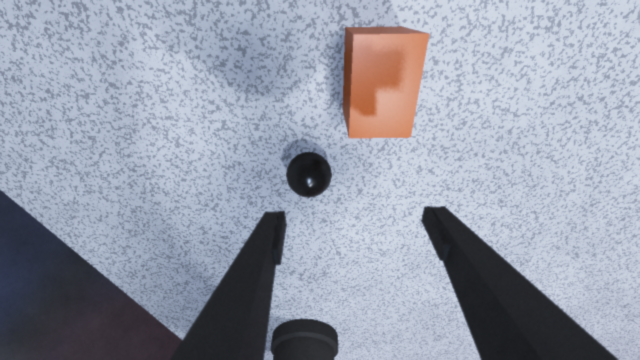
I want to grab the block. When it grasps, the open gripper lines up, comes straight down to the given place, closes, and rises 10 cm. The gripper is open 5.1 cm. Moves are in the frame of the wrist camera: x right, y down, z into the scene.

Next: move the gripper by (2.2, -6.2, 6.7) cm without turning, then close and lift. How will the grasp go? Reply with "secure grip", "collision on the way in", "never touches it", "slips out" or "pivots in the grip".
secure grip

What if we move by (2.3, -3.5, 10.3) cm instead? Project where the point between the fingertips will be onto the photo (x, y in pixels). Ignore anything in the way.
(367, 151)

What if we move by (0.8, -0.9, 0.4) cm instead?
(374, 191)
